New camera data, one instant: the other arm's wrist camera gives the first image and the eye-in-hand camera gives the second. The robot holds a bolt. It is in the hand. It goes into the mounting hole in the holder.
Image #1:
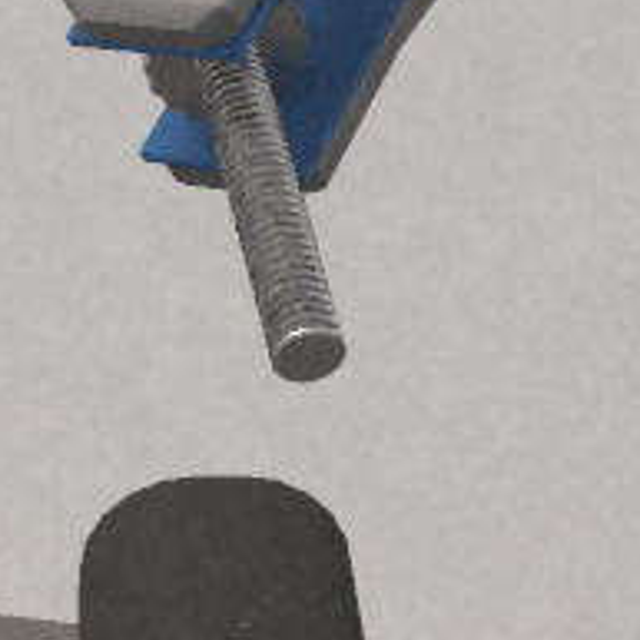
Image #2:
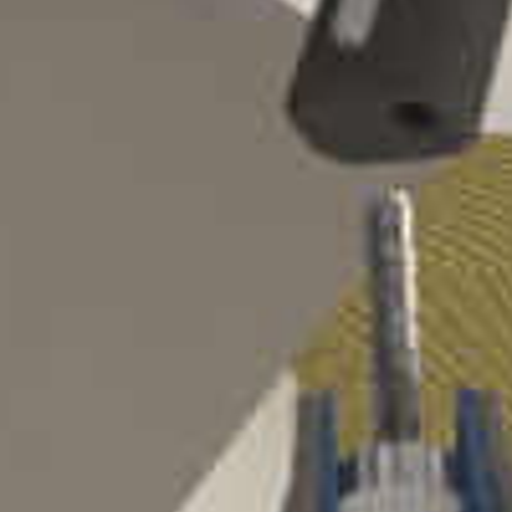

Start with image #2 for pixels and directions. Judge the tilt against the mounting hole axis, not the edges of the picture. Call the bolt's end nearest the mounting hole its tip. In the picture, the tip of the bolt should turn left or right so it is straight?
right
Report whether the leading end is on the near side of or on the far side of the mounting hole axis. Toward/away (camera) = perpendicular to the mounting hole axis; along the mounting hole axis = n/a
near side
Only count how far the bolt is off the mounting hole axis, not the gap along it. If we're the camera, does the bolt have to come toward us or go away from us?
away from us
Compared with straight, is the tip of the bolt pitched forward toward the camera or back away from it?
The tip is pitched back away from the camera.
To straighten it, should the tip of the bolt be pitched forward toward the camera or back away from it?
The tip should be pitched forward toward the camera.
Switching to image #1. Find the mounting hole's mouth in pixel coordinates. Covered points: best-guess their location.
(244, 542)
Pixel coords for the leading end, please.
(309, 358)
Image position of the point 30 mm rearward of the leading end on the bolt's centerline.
(238, 99)
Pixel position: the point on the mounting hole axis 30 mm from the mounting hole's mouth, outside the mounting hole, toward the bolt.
(219, 315)
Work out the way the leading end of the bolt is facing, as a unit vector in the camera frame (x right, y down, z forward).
[0.19, 0.72, -0.67]
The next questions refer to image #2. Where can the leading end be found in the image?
(385, 203)
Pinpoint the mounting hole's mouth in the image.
(415, 116)
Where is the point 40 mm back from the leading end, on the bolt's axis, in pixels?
(399, 505)
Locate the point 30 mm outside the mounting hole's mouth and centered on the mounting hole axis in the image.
(360, 308)
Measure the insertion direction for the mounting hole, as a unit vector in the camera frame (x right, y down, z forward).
[0.28, -0.85, 0.45]
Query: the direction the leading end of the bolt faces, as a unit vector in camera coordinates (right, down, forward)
[0.00, -0.88, 0.48]
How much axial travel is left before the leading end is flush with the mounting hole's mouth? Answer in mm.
18.5 mm
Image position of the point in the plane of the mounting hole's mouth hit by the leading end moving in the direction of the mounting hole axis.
(418, 86)
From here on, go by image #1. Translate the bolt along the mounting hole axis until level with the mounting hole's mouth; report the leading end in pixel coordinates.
(334, 503)
